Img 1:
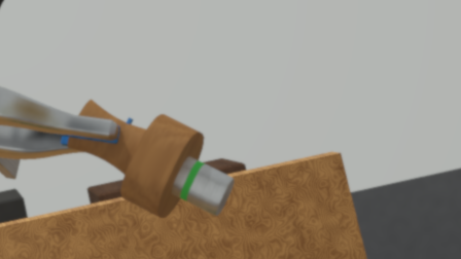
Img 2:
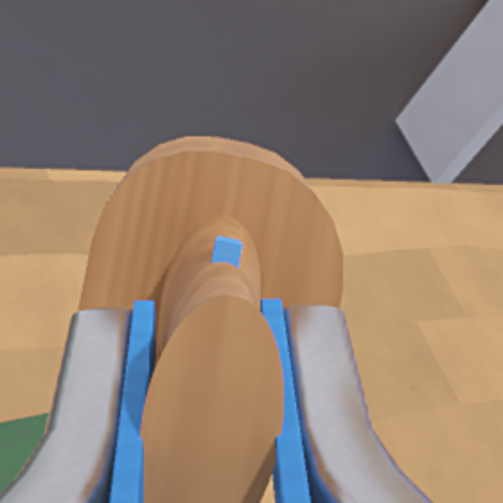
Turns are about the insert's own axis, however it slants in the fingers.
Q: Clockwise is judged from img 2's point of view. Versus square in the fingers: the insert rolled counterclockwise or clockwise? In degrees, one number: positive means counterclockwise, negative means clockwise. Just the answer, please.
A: -11
